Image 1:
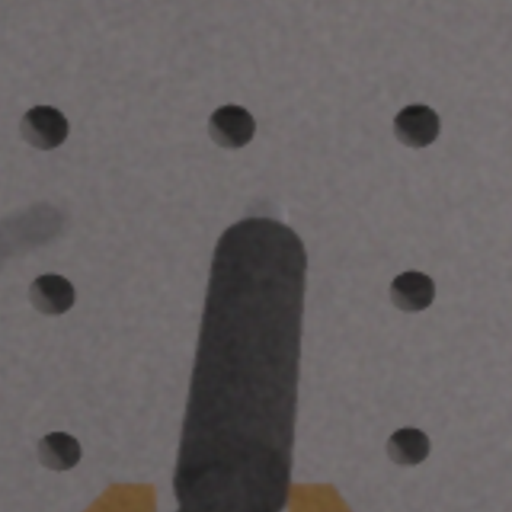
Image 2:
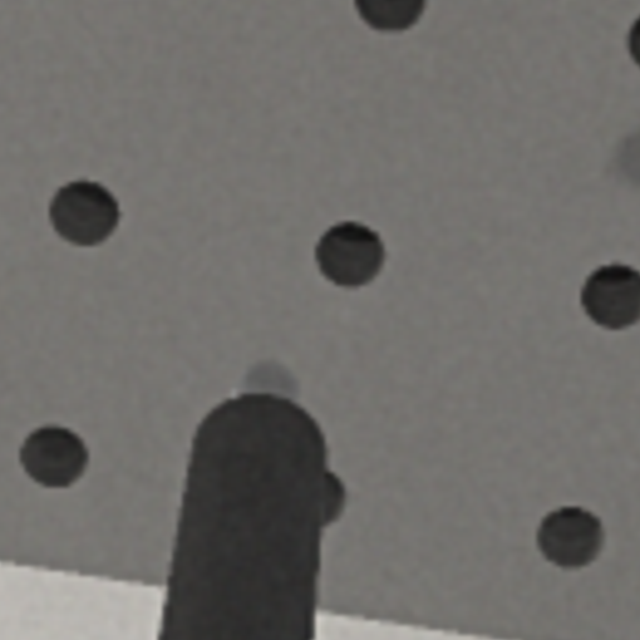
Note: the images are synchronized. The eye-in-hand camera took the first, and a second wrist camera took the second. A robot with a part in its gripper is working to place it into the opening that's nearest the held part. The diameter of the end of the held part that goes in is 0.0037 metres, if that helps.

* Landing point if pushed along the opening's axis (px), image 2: (297, 258)
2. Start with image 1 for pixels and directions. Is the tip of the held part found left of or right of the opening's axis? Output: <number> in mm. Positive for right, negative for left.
3.0
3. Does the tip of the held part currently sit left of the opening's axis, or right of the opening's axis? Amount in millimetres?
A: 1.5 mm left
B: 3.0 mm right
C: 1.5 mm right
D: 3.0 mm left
B
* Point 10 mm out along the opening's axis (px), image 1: (228, 176)
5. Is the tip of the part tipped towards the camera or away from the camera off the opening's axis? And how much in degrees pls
Away, 1.0°
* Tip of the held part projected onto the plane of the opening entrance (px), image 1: (267, 118)
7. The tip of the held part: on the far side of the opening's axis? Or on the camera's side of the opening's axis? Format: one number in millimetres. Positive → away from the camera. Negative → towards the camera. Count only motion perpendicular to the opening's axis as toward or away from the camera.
-0.9
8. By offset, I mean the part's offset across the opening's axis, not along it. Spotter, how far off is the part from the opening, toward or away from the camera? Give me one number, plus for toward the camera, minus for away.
+0.9 mm
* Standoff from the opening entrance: 18.8 mm
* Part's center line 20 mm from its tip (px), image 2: (243, 585)
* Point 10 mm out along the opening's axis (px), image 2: (338, 321)
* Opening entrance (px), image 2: (350, 255)
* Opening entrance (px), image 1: (231, 126)
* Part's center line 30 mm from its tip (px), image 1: (238, 430)
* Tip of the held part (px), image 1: (265, 217)
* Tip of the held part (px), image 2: (267, 391)
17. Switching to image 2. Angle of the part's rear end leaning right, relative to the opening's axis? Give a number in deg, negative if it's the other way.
2.6
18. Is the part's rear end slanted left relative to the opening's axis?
No
